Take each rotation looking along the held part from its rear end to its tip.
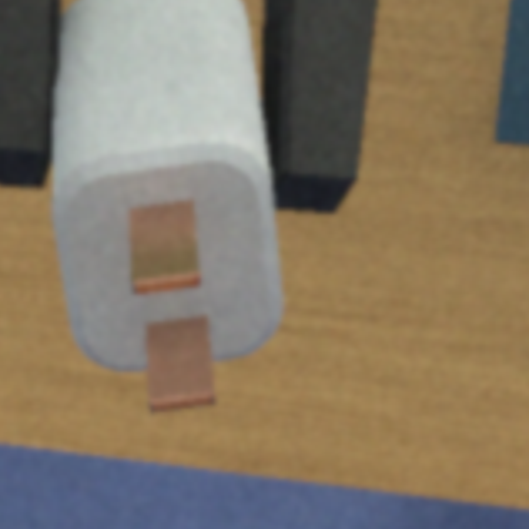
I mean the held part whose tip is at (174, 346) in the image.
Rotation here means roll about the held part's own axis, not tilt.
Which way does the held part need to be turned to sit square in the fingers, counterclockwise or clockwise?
Counterclockwise
